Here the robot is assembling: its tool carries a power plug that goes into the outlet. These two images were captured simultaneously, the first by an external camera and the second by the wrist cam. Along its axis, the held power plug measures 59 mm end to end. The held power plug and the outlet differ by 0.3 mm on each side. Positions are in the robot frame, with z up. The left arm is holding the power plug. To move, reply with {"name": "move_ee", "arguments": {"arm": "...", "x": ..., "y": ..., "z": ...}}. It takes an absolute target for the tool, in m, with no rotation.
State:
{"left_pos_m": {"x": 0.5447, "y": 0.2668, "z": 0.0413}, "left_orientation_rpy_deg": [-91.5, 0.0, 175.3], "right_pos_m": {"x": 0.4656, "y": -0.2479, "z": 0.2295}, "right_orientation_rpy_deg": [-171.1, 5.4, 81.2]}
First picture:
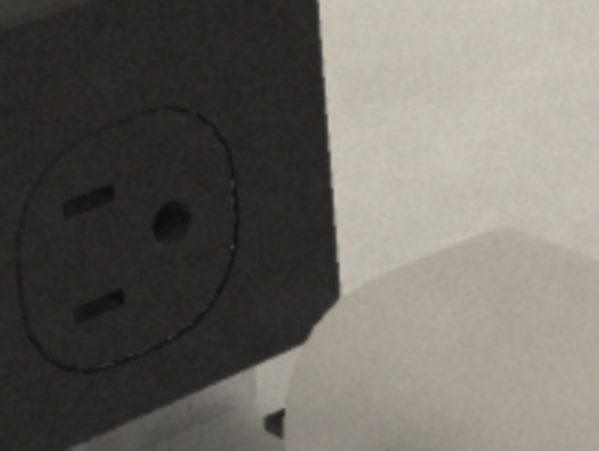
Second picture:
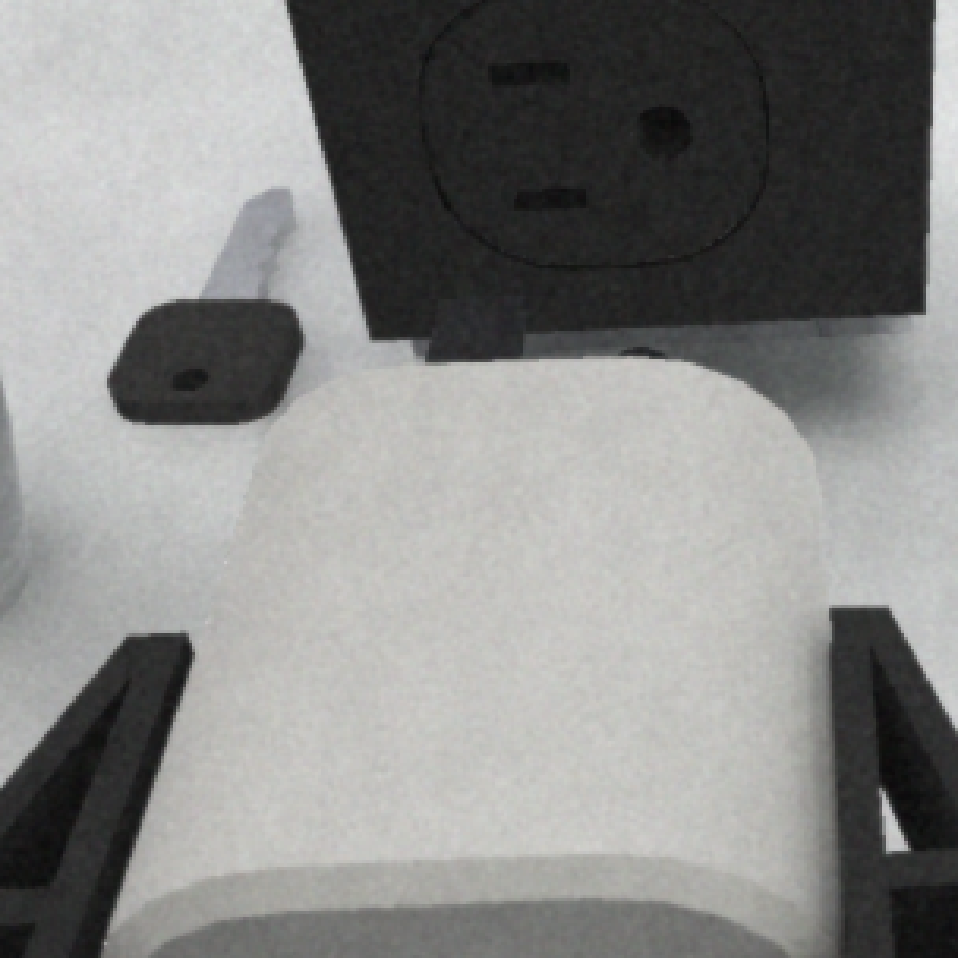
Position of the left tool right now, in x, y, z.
{"x": 0.5447, "y": 0.2668, "z": 0.0413}
